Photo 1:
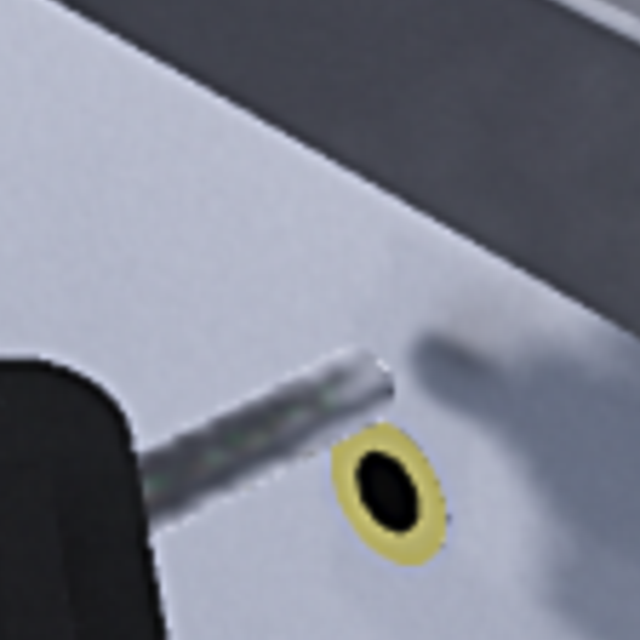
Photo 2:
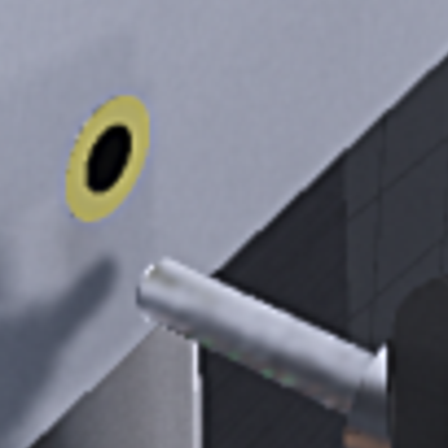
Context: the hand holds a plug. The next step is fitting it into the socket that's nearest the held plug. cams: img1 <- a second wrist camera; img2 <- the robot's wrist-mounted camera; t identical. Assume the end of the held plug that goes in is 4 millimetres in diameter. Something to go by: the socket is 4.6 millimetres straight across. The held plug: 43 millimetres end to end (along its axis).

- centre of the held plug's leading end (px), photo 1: [372, 379]
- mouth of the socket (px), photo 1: [388, 491]
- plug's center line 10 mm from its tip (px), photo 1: [218, 457]
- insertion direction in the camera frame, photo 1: [0.81, -0.41, 0.42]
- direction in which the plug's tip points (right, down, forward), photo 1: [0.81, -0.41, 0.42]
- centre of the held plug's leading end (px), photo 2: [149, 285]
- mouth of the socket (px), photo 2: [107, 158]
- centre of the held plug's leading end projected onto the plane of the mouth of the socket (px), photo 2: [113, 268]
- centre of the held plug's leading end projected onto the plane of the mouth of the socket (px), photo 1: [415, 358]
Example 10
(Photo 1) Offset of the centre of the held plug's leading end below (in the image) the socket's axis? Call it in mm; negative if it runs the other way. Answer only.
-5.3
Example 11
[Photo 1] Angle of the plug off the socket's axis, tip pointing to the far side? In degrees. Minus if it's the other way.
0
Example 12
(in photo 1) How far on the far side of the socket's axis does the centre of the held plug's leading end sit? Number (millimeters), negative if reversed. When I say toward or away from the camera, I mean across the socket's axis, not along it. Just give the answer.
-6.8
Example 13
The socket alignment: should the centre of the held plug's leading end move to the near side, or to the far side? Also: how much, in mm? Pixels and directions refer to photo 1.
far side, 6.8 mm
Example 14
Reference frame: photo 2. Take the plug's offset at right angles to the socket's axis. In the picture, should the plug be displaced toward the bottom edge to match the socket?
No
